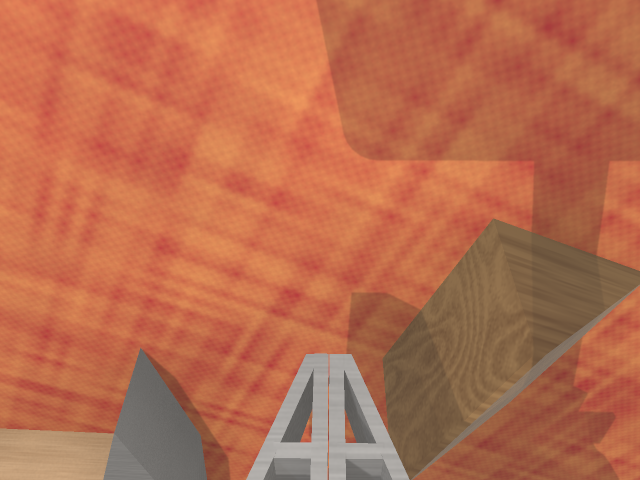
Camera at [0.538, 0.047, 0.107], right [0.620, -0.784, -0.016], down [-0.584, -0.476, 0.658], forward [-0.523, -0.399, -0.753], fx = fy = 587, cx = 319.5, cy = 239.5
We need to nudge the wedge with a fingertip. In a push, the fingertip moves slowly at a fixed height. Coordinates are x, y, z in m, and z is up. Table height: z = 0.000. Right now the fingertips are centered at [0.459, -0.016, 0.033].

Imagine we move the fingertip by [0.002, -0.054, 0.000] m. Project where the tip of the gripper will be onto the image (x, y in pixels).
[506, 452]

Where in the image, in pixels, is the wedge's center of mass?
[492, 352]

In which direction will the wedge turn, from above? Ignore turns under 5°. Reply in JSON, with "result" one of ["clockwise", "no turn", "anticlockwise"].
{"result": "anticlockwise"}
